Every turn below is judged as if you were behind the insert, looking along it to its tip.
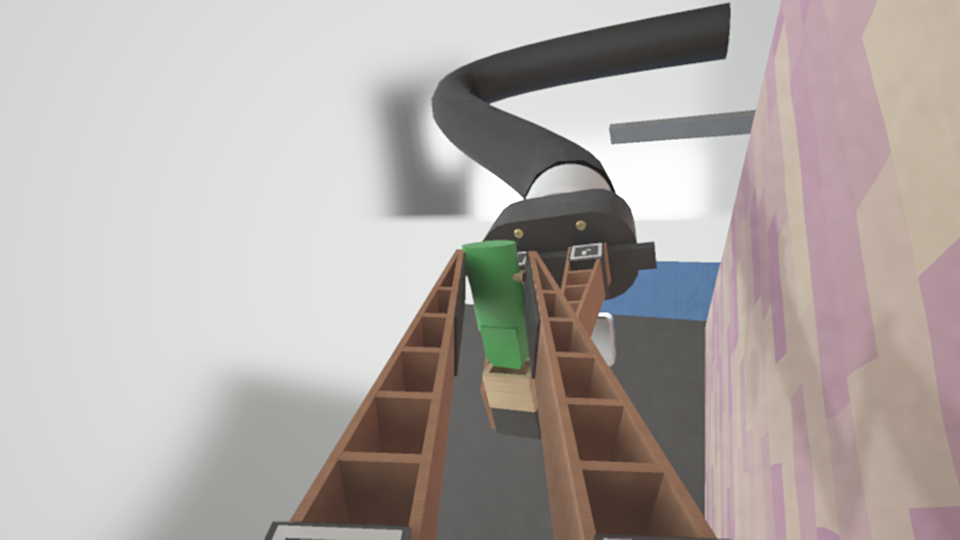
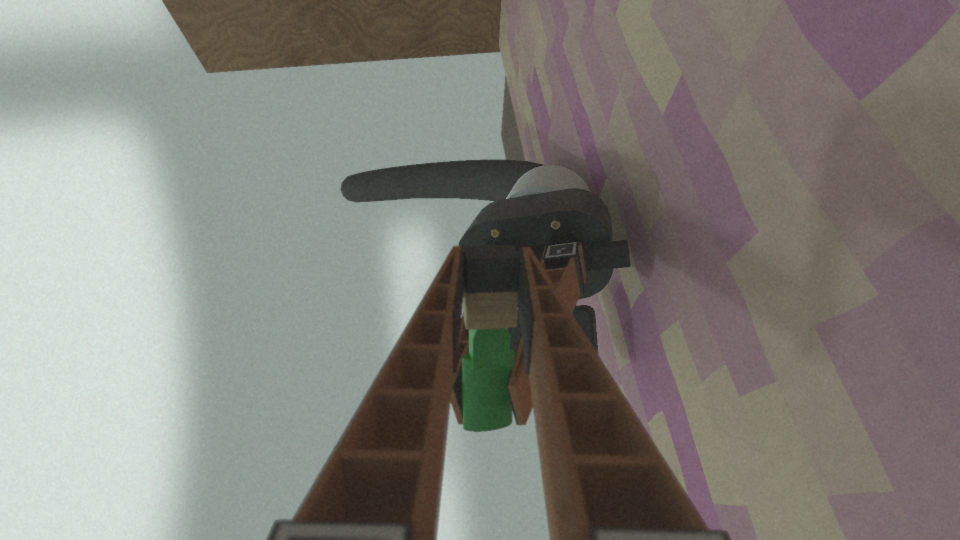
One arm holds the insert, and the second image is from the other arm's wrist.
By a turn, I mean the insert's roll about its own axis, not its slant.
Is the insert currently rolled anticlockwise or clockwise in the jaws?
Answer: clockwise
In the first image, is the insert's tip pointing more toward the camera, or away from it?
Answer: away
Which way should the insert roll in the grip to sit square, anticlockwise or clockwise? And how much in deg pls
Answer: anticlockwise, 28 degrees
